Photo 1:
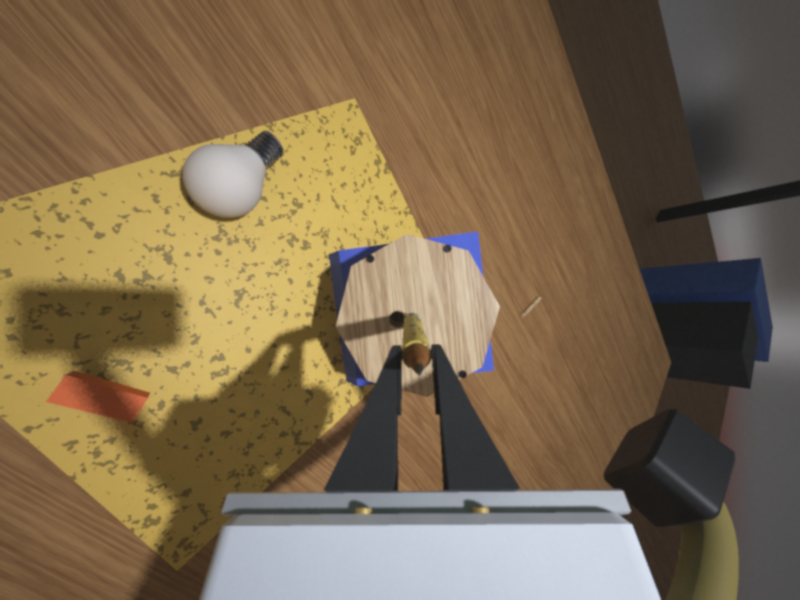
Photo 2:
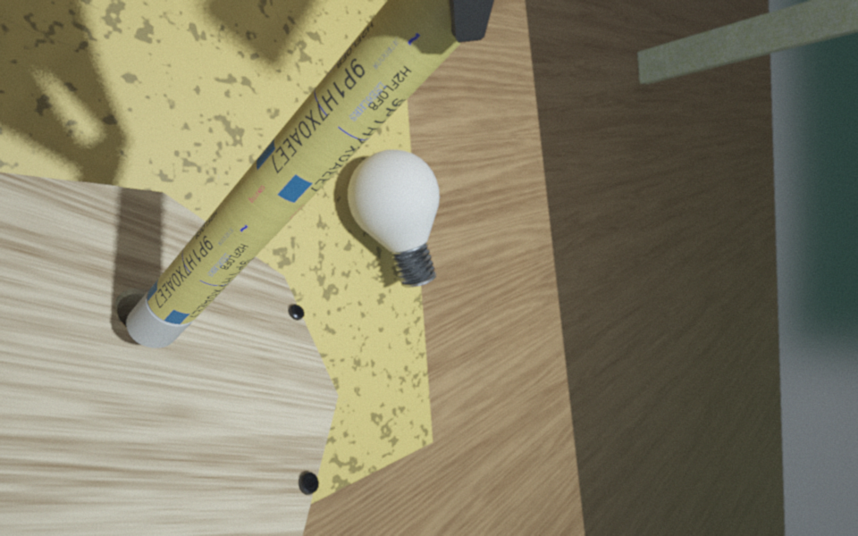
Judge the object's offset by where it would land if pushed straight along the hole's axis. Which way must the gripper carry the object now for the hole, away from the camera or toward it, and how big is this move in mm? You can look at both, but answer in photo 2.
Away from the camera, 12.4 mm.
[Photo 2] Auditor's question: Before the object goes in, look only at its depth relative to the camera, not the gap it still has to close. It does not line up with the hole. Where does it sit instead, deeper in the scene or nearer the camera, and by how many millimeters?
Nearer the camera, 12.4 mm
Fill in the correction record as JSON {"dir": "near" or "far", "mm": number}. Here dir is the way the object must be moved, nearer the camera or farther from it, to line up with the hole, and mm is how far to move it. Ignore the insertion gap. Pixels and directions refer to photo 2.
{"dir": "far", "mm": 12.4}
